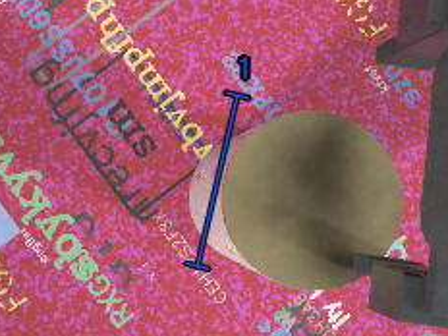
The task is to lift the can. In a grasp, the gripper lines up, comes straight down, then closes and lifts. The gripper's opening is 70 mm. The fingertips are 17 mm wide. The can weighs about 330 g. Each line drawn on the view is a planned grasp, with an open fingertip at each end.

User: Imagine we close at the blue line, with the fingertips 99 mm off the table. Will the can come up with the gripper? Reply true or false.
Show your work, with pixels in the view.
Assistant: Open fingertips: (197, 266) and (237, 95)
Way in: clear.
The fingers overlap it by 23 mm from their tips.
They meet a corner or a slope.
That's too steep for friction to hold.
Answer: false
